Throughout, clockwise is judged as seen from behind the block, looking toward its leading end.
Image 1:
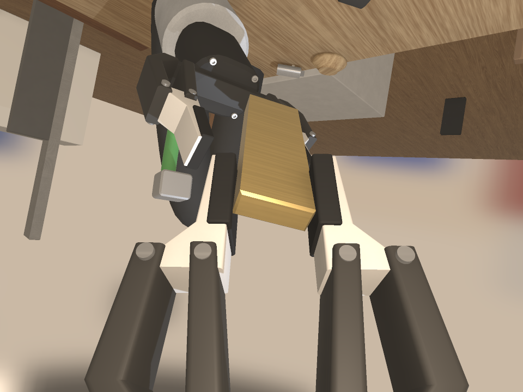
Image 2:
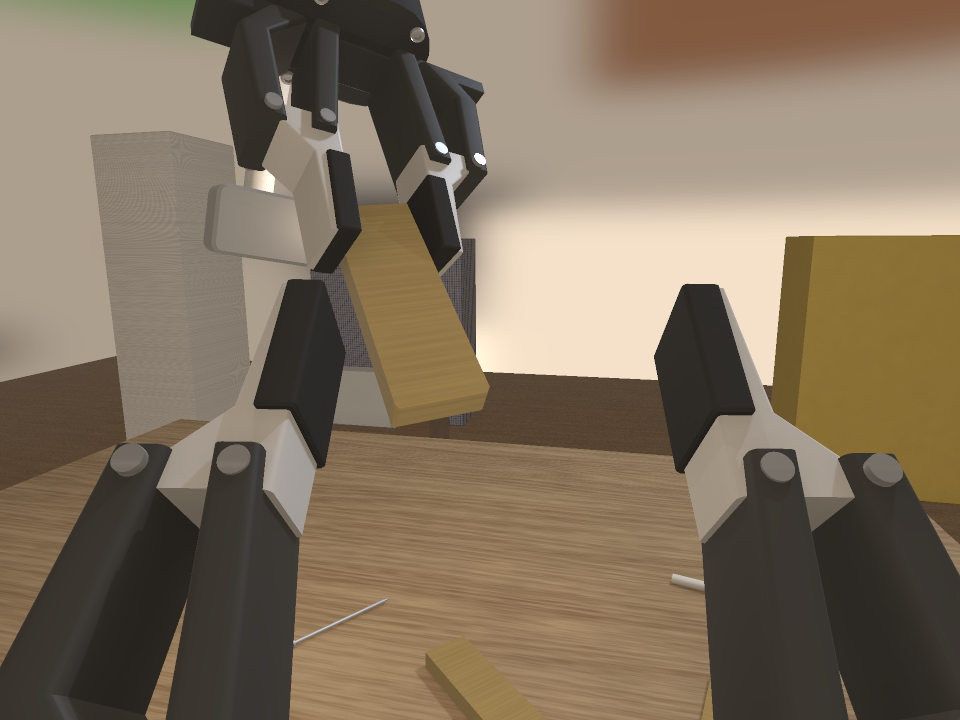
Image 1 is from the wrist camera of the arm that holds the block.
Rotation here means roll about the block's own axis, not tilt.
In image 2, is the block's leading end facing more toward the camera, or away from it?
Toward
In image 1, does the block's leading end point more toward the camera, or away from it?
Away
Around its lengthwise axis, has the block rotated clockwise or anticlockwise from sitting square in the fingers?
Clockwise
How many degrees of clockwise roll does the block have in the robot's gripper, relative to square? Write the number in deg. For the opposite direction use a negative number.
18
